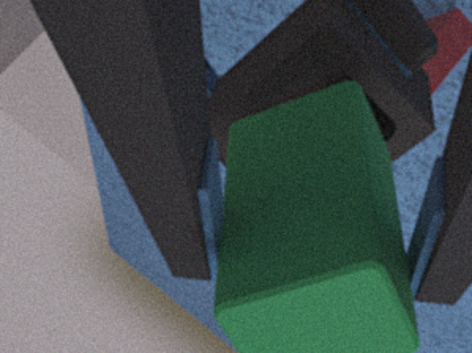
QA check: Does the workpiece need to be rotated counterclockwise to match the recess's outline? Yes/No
Yes

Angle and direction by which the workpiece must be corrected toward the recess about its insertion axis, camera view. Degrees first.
22° counterclockwise

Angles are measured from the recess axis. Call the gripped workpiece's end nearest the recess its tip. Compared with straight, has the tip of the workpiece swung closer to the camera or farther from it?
closer

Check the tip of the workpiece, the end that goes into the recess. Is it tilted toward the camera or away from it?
Toward the camera

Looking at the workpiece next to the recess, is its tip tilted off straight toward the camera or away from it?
Its tip is tilted off toward the camera.

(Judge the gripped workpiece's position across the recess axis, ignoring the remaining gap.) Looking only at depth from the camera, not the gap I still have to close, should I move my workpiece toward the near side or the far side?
Toward the far side.

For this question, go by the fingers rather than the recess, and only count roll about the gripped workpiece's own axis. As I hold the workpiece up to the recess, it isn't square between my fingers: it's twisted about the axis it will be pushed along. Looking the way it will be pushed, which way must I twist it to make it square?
Clockwise

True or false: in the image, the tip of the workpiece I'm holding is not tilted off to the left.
False

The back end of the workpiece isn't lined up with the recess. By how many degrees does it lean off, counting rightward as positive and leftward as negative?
+5°

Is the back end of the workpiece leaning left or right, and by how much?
Right, 5°
